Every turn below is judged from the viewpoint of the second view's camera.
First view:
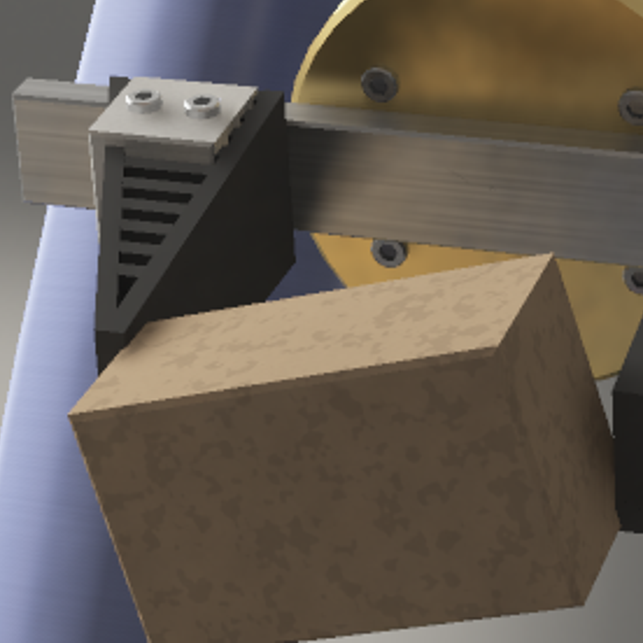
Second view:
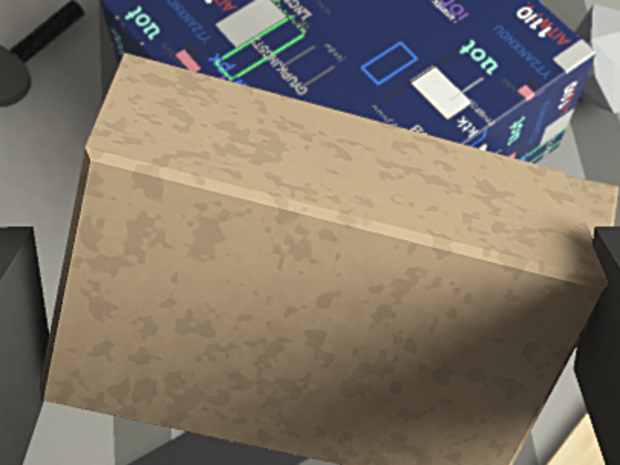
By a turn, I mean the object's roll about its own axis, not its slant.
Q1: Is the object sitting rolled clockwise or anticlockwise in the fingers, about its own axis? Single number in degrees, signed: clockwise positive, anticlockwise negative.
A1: 16
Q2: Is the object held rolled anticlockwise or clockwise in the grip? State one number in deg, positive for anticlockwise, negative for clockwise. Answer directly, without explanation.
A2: -16
